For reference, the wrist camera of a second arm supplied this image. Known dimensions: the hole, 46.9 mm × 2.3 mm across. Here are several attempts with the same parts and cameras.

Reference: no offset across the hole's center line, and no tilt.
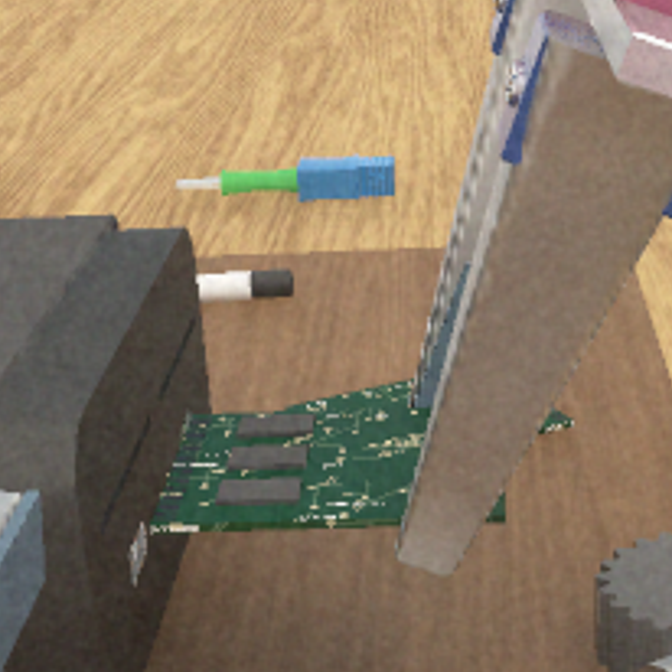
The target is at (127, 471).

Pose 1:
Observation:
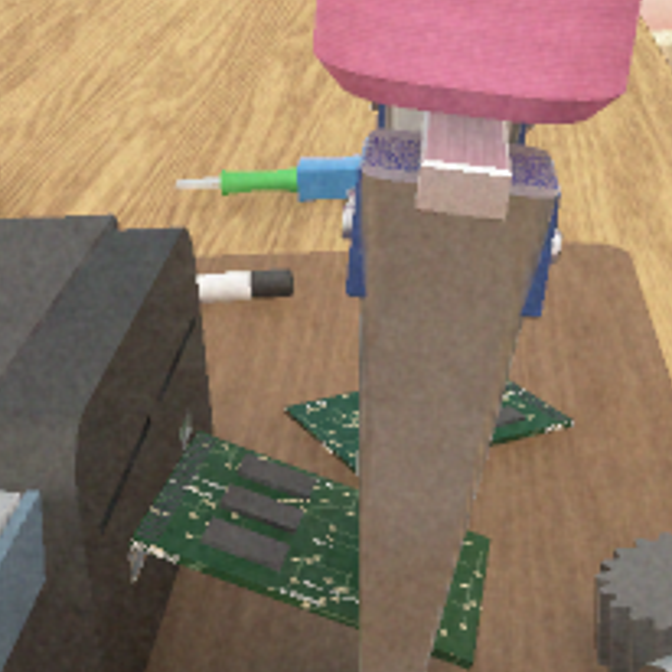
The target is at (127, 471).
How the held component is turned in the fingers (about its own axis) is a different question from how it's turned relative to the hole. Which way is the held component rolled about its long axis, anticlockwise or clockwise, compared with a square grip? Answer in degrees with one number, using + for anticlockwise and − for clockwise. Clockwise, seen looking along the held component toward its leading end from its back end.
-0.1
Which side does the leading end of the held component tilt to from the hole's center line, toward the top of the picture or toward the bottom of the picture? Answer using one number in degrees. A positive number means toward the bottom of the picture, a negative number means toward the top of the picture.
-22.0
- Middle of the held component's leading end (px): (165, 483)

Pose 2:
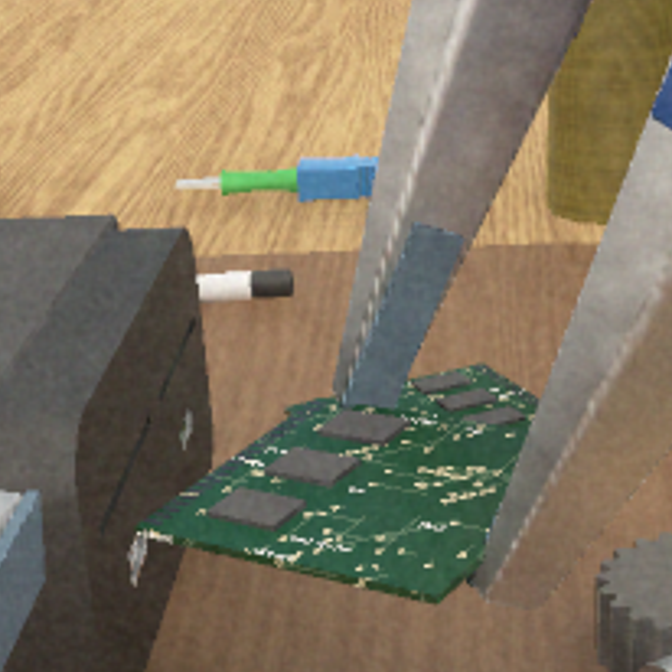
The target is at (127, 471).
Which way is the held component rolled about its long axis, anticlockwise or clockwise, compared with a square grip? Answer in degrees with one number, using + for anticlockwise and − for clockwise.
-9.5
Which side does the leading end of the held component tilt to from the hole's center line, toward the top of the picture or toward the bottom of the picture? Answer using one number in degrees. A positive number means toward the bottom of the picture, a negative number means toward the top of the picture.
-9.4
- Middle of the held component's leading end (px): (231, 462)

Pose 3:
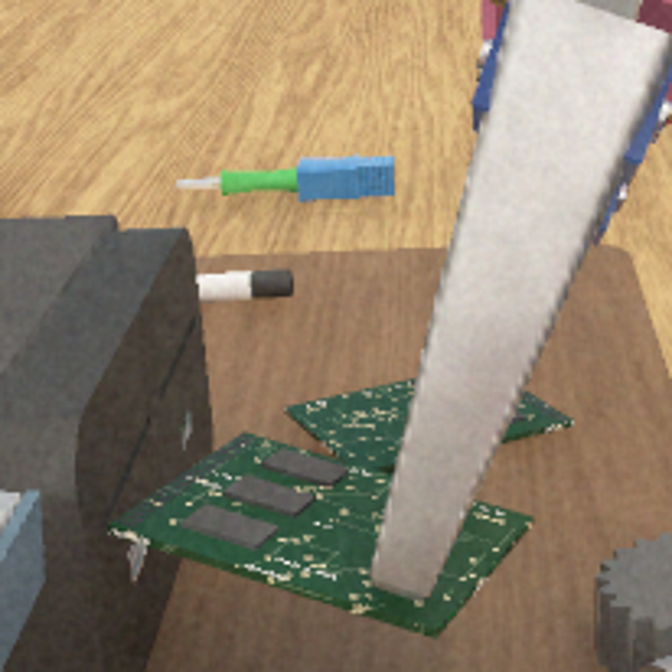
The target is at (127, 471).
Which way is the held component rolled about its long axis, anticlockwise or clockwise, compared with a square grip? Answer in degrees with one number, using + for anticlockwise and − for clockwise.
25.0
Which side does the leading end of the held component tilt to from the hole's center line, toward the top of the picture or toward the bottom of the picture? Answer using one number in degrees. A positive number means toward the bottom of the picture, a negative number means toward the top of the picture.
-17.0
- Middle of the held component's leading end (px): (179, 478)

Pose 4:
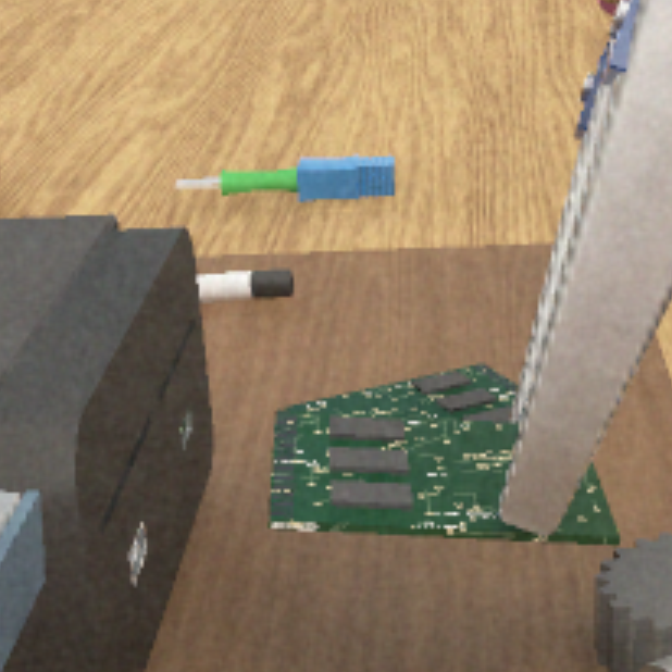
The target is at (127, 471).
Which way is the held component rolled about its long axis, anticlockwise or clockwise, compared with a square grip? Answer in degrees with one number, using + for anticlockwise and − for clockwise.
19.1
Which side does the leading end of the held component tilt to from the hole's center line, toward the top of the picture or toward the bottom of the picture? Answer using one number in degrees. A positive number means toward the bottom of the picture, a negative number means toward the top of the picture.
-4.7
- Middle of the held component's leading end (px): (272, 465)

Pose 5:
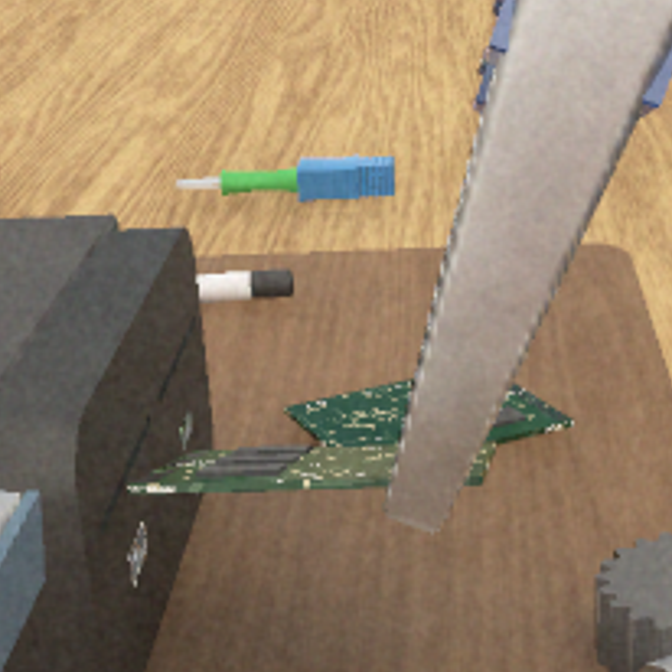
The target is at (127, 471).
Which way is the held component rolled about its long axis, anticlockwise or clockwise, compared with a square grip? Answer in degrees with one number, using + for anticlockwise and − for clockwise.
0.0
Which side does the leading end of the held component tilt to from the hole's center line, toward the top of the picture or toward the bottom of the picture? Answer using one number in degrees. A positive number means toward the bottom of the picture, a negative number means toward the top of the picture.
-0.2
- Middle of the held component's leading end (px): (163, 470)

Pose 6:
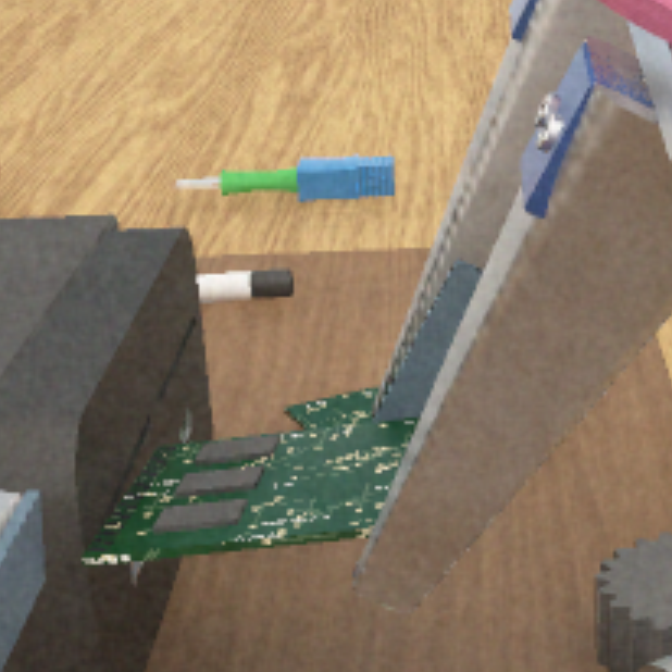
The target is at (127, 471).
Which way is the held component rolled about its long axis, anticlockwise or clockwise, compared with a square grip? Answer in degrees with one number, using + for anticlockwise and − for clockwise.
-8.0
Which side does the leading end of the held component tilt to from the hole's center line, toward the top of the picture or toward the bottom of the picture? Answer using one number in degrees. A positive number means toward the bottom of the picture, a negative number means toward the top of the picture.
4.4
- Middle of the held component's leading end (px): (123, 501)

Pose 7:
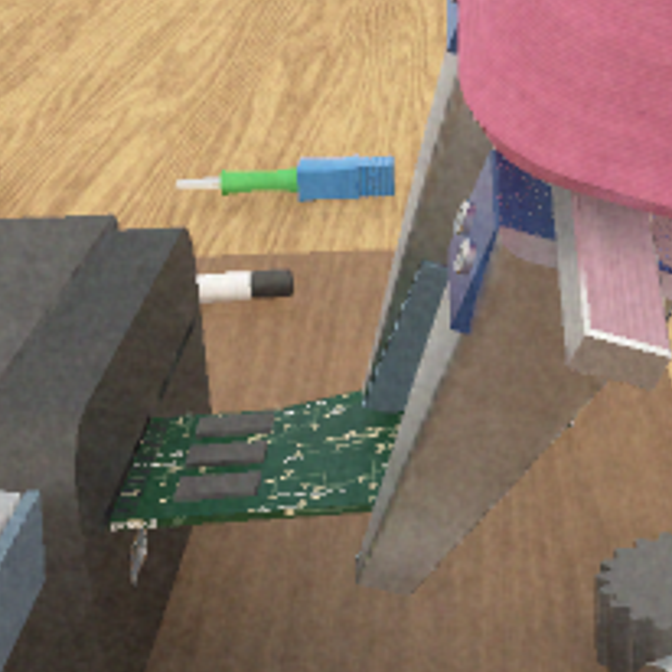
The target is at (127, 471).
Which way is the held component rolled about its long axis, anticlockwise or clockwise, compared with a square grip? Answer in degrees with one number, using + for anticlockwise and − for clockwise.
-21.7
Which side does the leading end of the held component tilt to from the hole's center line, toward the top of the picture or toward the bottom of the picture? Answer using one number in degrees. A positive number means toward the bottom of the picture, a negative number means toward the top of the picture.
2.4
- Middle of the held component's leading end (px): (131, 470)
